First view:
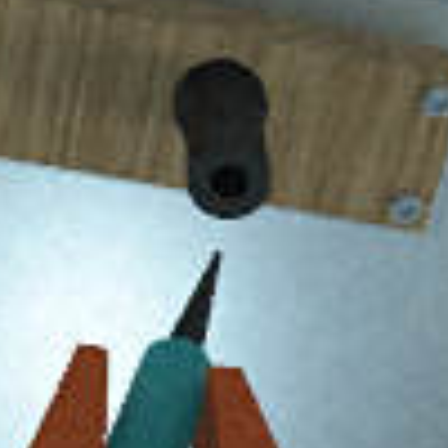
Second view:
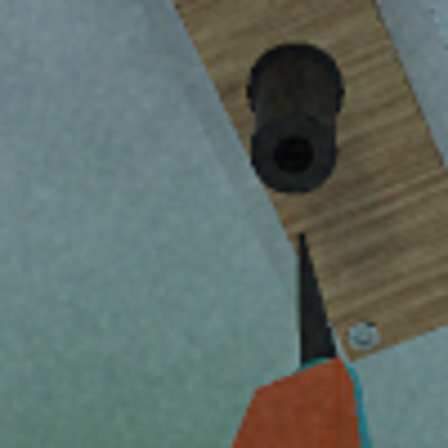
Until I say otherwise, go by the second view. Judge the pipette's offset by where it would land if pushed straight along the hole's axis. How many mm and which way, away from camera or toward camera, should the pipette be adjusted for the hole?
2.8 mm toward the camera.
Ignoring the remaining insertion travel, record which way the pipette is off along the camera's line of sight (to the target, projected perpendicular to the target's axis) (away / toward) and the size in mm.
Away, 2.8 mm
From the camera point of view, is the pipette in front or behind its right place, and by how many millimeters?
Behind, 2.8 mm
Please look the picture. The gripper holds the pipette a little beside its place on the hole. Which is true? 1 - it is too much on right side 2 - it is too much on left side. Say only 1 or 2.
1
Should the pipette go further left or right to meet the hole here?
left
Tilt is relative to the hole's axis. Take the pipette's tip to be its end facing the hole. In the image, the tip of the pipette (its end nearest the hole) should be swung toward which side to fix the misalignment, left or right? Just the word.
right
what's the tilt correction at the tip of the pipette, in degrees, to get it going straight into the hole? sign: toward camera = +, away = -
-10°
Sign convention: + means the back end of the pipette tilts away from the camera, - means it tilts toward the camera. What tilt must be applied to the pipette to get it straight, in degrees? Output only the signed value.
-10
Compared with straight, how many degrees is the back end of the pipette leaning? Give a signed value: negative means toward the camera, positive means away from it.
+10°
